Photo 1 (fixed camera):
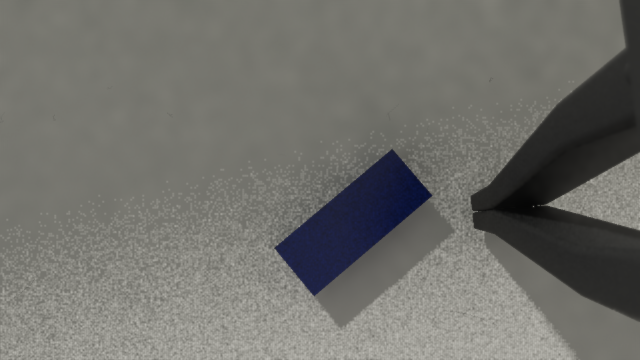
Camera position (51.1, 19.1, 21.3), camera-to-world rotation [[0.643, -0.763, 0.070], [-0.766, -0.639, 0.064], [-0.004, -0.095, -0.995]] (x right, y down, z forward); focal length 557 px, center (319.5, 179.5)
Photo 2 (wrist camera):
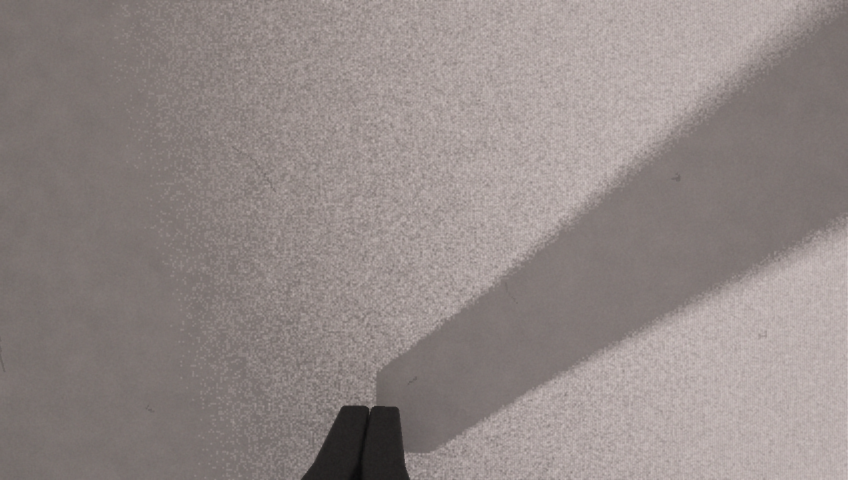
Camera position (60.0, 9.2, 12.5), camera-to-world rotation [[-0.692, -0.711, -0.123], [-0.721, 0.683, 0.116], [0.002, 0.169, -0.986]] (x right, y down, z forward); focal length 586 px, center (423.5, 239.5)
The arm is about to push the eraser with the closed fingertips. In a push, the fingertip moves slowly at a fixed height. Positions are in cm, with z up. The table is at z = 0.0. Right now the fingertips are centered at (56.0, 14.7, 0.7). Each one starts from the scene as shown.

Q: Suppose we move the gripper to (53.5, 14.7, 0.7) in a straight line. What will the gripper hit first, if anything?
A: Nothing

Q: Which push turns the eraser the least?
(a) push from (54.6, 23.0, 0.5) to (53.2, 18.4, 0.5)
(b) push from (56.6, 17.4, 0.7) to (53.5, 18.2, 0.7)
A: (b)

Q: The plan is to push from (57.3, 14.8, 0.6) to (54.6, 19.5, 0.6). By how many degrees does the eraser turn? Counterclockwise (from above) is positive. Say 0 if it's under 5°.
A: 29
